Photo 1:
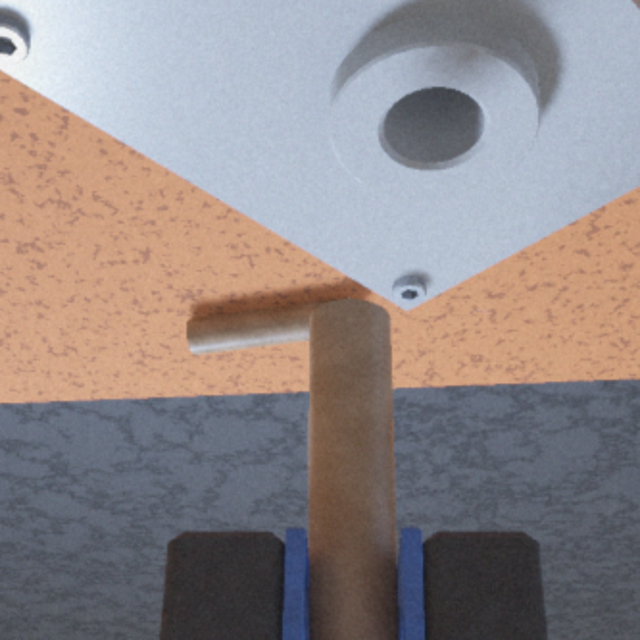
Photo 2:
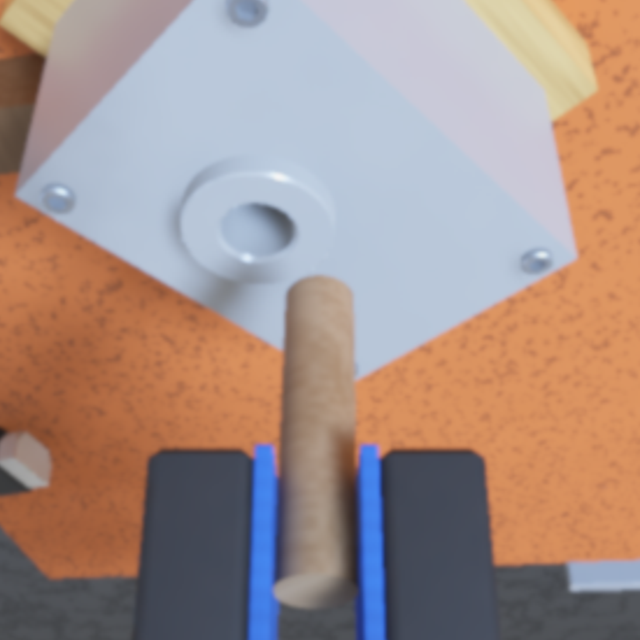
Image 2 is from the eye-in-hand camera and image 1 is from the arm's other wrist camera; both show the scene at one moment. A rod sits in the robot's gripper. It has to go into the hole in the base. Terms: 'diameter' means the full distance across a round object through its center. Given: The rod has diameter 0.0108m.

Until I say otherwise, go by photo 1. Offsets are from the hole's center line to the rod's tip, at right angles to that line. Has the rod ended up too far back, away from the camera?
Yes
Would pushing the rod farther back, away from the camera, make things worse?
Yes
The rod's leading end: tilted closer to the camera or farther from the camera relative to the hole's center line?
closer
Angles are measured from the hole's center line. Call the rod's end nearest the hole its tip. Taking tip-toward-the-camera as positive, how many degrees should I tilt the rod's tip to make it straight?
-3 degrees
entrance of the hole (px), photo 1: (434, 131)
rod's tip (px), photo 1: (350, 320)
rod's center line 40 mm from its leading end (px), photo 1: (353, 619)
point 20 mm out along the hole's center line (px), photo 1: (438, 260)
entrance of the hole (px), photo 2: (257, 233)
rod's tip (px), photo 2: (319, 299)
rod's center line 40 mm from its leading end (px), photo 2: (316, 527)
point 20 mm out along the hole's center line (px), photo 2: (253, 323)
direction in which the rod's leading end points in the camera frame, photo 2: [0.01, -0.85, 0.53]
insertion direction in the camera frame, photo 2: [0.00, -0.87, 0.49]
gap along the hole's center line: 22.6 mm
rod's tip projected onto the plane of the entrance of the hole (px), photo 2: (319, 194)
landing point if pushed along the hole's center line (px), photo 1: (350, 179)
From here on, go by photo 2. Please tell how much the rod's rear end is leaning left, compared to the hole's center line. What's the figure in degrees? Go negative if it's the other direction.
1
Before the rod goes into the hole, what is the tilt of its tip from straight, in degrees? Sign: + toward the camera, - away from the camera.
-3°
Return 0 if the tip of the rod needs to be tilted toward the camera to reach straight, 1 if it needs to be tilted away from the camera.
0
